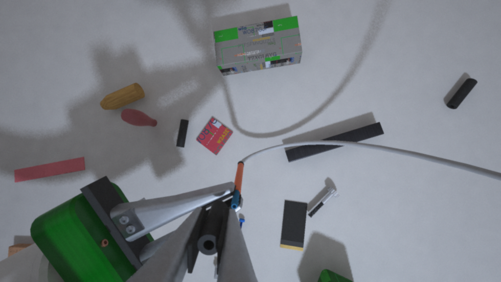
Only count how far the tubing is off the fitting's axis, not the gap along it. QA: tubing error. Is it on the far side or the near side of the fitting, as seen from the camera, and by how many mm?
Far side, 3.1 mm
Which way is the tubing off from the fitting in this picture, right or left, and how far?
Left, 8.8 mm
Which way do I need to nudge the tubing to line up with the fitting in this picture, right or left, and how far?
Right, 8.8 mm
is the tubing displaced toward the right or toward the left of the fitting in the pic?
toward the left
